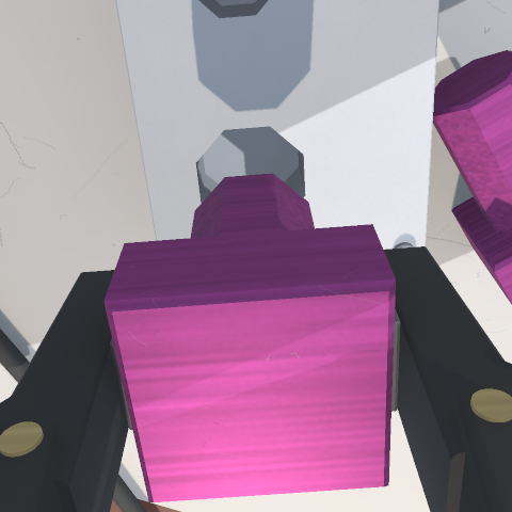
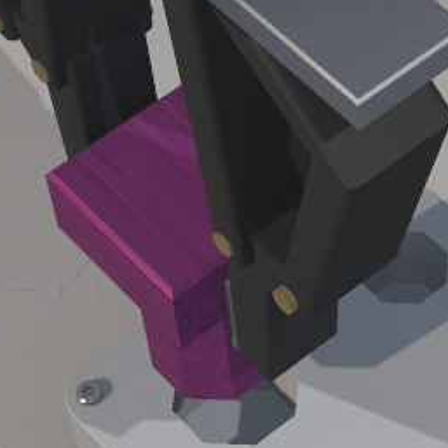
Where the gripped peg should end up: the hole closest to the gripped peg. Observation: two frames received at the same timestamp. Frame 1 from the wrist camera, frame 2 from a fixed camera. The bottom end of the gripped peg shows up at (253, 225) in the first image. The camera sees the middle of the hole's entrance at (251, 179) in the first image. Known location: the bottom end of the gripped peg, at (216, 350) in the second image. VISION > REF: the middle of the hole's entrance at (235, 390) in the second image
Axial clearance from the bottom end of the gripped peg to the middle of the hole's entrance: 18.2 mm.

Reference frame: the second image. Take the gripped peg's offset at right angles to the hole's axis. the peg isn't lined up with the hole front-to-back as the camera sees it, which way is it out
forward, toward the camera
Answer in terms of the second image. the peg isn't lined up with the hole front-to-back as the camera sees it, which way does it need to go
back, away from the camera
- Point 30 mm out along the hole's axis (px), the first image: (253, 238)
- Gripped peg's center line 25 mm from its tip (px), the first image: (255, 287)
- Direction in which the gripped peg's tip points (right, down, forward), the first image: [-0.02, -0.47, 0.88]
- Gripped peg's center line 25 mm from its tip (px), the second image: (204, 276)
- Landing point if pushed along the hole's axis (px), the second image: (223, 399)
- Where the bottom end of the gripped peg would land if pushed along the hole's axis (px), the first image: (252, 191)
